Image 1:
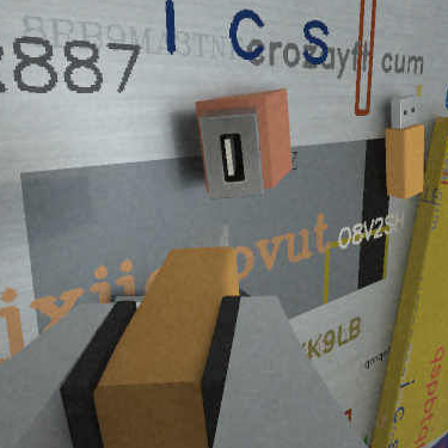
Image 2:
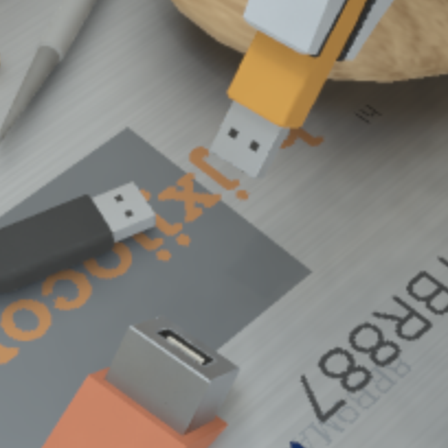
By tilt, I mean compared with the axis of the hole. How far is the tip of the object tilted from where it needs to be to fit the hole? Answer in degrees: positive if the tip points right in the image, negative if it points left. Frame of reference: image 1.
+2.8°

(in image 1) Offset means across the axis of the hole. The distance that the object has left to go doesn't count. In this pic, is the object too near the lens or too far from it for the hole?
Too far

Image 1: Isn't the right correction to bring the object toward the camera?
Yes
